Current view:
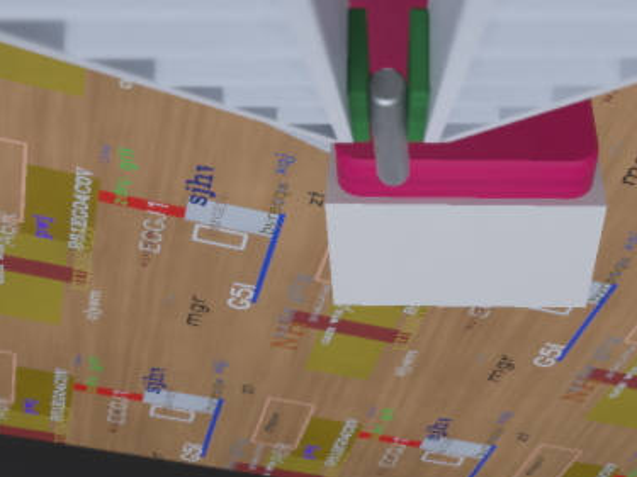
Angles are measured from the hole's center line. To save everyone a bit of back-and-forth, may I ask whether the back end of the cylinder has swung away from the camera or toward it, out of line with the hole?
Toward
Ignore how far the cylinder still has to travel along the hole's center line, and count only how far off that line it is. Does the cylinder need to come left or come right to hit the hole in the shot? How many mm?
Left, 1.3 mm
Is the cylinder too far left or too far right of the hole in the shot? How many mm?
Right, 1.3 mm
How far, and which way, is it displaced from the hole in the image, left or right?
1.3 mm right
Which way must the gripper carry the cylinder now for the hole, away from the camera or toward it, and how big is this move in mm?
Away from the camera, 38.9 mm.
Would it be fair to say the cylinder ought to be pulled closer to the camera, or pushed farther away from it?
pushed
